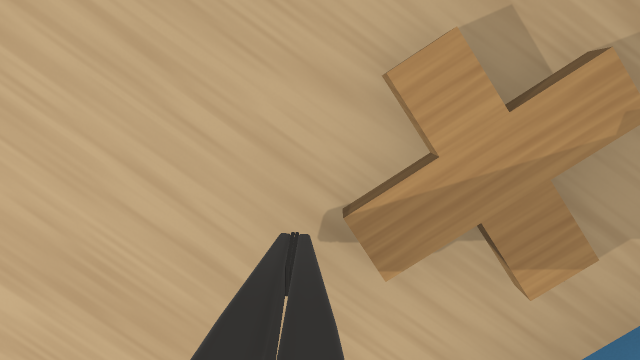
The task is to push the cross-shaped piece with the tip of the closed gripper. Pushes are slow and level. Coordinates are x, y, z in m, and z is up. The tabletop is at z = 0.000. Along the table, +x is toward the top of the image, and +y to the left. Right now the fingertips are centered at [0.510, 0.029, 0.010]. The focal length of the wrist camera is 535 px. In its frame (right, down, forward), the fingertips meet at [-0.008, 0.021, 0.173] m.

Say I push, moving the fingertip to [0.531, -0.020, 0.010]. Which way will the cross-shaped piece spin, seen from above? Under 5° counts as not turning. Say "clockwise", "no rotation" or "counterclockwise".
no rotation
